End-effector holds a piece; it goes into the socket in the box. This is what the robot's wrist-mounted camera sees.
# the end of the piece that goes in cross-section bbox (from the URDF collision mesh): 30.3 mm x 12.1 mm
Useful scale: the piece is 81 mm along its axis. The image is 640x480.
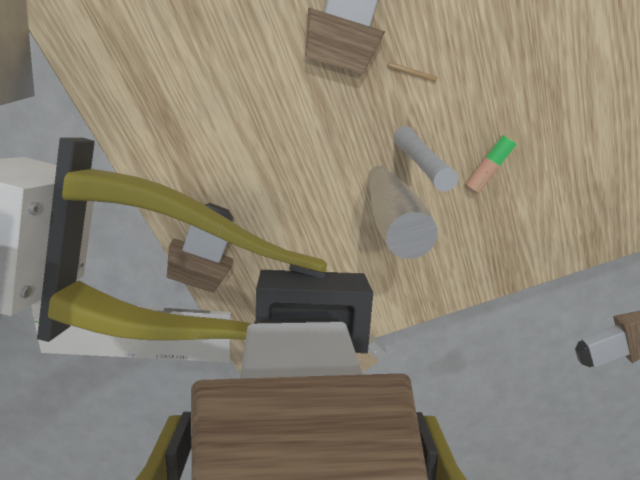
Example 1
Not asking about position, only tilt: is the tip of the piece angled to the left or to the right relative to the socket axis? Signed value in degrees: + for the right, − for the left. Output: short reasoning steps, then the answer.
Tip at [295, 326]
50 mm back along its center line: [303, 411]
If it were straight, that would be at [296, 409]
The difference has a component of 6.6 px to the right
At about 3.81 px/mm, that's 6.6 / 3.81 = 1.7 mm
Its tail end leans asin(1.7 / 50) = 2° that way, so its tip points to the left
=> -2

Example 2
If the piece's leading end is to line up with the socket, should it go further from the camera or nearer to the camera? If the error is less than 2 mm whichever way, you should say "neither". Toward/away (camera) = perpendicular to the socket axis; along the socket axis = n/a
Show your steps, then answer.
Tip at [295, 326], socket at [311, 322]
Gap along the axis ≈ 2.2 mm
Pushed straight in, it lands at [295, 324]
Its miss has a component of 0.7 px further from the camera
Scale that way ≈ 2.44 px/mm
Offset = 0.7 / 2.44 = 0.3 mm
=> neither

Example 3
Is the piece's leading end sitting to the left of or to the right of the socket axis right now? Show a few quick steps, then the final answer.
Tip at [295, 326], socket at [311, 322]
Gap along the axis ≈ 2.2 mm
Pushed straight in, it lands at [295, 324]
Its miss has a component of 15.9 px to the left
Scale that way ≈ 2.63 px/mm
Offset = 15.9 / 2.63 = 6.0 mm
=> Left

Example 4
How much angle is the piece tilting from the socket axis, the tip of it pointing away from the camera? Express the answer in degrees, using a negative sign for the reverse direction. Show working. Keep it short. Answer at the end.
If it were straight, the piece would be seen about 25° from end-on
It's seen about 26° from end-on
Its tail end leans 26 - 25 = 1° further from the camera, so its tip points nearer to the camera
=> -1

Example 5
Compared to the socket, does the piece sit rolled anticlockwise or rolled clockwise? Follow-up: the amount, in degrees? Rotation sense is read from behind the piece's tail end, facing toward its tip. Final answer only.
Anticlockwise, 2°

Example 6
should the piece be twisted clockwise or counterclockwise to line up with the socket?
clockwise
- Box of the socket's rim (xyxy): [268, 303, 355, 340]
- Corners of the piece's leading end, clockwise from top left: [272, 318], [319, 317], [319, 334], [272, 335]
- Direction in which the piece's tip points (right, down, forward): [-0.09, -0.24, 0.97]
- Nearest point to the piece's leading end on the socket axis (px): [312, 324]
